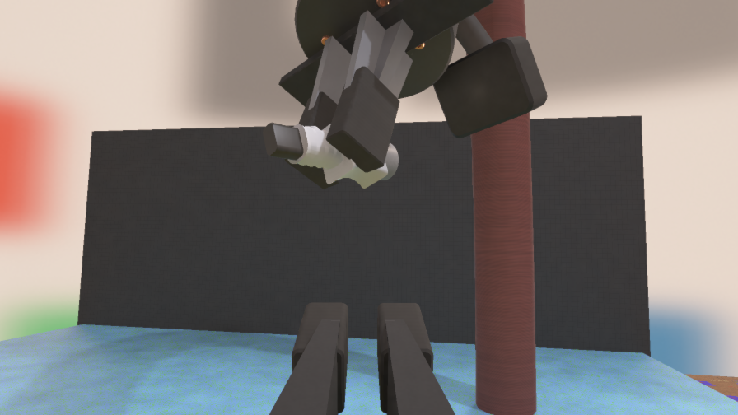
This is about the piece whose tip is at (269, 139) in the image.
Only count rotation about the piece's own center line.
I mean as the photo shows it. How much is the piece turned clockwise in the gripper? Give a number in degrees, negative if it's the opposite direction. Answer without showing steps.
-10

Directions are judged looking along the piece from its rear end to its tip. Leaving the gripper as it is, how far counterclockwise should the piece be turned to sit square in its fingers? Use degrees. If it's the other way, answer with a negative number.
10
